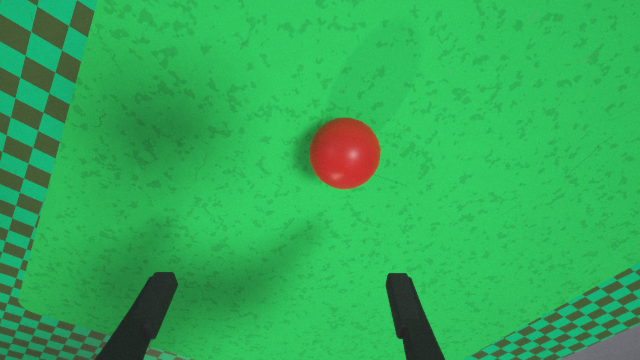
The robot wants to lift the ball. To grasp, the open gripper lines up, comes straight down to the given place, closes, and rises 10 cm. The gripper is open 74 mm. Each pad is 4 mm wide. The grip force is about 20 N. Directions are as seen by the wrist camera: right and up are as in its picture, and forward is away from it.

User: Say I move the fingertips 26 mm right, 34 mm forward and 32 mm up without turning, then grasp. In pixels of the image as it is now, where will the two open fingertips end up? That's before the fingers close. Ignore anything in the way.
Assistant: (266, 186) and (426, 187)

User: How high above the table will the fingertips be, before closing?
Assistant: 20 mm

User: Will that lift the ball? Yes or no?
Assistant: No
